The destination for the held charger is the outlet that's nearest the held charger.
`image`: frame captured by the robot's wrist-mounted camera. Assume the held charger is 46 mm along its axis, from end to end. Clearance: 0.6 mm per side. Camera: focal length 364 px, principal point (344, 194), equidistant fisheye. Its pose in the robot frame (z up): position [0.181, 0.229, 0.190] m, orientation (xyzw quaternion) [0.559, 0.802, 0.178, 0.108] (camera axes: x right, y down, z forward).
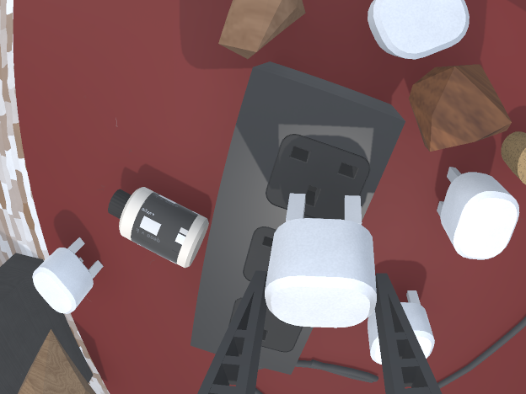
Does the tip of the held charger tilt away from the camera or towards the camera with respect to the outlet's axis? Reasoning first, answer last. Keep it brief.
Tip at (324, 214)
30 mm back along its center line: (321, 271)
If it were straight, that would be at (322, 253)
The difference has a component of 20.9 px away from the camera
At about 2.28 px/mm, that's 20.9 / 2.28 = 9.2 mm
Its rear end leans asin(9.2 / 30) = 18° that way, so its tip points towards the camera
Answer: towards
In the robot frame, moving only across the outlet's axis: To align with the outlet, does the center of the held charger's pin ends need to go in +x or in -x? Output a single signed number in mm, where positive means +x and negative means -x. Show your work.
Move right ≈ -4.4 mm, along [-0.26, 0.97, 0.00]
Move away from the camera ≈ -9.5 mm, along [0.97, 0.26, 0.00]
x: -4.4 × -0.26 + -9.5 × 0.97 = -8.1 mm
Answer: -8.1
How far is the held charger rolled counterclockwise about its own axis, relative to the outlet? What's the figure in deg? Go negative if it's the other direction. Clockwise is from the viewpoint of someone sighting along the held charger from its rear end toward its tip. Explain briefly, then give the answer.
Across its tip, its midline runs from (291, 212) to (358, 215)
Matched to the outlet, that would run from (292, 205) to (355, 222)
So it's rolled about 18° counterclockwise
Answer: 18
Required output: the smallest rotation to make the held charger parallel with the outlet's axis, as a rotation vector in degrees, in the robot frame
[5, -17, 0]
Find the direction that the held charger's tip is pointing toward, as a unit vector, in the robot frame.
[-0.29, -0.09, -0.95]
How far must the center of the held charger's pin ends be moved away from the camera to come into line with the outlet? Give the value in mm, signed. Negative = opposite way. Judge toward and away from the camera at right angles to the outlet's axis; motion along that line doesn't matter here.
-9.5
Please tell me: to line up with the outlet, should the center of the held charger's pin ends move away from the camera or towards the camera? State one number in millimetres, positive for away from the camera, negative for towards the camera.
-9.5
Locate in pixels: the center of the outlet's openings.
(316, 181)
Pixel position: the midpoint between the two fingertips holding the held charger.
(321, 283)
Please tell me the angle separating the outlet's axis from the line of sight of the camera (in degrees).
22 degrees
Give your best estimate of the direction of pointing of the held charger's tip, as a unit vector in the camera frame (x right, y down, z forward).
[0.00, -0.67, 0.75]
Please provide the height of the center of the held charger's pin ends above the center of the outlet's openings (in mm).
11.9 mm
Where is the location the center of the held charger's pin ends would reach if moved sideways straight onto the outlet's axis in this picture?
(315, 192)
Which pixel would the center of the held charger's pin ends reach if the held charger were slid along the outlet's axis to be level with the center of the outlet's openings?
(325, 202)
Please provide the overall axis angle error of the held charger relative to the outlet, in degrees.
18 degrees
